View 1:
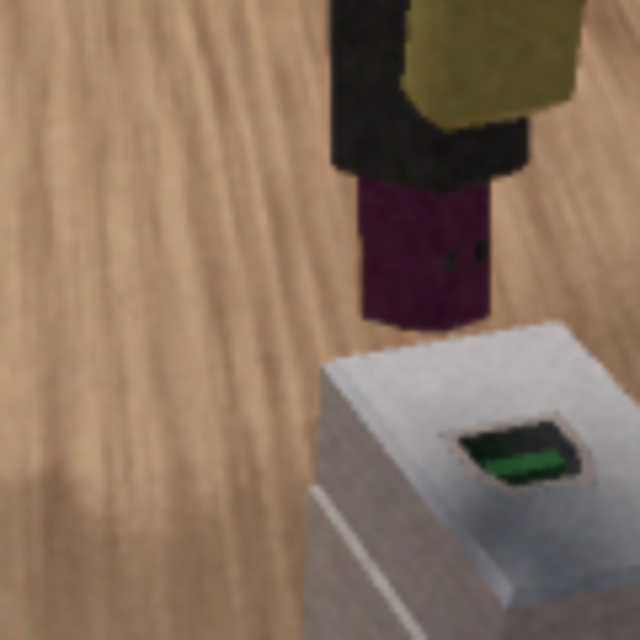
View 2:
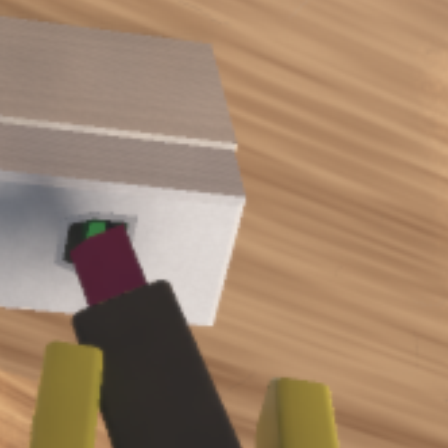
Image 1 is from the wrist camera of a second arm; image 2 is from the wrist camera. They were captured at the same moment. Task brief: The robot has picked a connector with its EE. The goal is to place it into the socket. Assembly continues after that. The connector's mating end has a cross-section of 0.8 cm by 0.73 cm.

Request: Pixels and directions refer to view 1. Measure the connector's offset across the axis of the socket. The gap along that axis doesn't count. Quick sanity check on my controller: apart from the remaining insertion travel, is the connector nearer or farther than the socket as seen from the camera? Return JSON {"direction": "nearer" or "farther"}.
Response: {"direction": "nearer"}

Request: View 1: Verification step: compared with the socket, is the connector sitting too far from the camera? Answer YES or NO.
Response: NO

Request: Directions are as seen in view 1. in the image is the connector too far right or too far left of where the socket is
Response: too far left

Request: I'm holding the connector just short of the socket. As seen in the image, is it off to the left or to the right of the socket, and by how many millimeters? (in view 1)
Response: To the left, 8 mm

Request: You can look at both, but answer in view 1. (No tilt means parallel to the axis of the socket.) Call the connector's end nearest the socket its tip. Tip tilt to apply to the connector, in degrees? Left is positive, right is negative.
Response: +4°

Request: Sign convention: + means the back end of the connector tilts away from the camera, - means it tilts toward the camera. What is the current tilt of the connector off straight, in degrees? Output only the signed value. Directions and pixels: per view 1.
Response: +12

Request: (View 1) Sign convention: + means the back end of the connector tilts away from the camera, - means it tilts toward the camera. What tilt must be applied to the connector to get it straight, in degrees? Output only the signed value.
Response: -12

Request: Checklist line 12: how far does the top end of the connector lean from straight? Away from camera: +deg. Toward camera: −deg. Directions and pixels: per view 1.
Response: 12°
